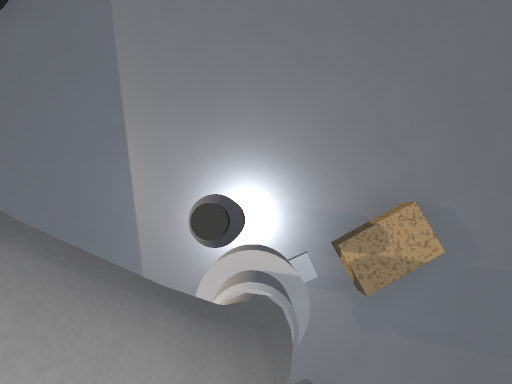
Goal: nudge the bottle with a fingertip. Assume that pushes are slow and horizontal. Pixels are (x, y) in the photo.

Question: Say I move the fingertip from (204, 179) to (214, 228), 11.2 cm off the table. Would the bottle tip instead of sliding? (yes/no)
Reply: yes
